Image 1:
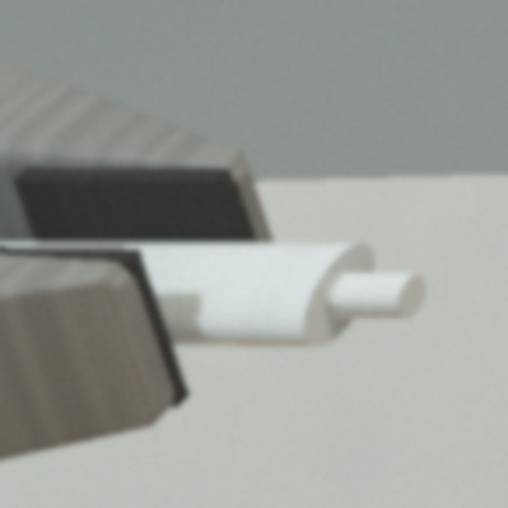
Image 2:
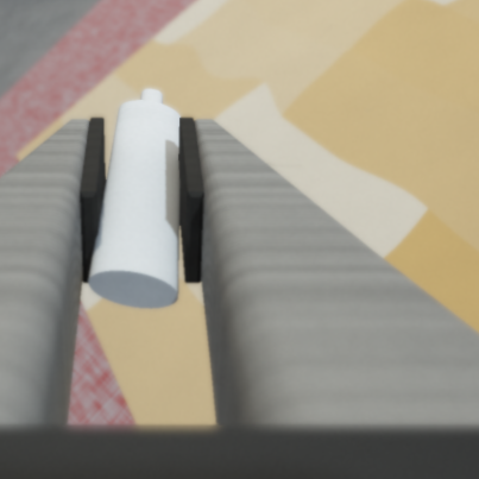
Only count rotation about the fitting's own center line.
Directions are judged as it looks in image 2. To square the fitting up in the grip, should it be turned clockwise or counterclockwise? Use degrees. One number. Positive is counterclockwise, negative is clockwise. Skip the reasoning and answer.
+11
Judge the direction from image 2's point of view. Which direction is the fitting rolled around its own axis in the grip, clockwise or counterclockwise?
clockwise
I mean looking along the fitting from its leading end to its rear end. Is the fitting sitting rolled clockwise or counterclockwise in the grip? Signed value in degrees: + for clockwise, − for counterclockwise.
-11
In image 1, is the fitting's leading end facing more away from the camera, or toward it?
toward
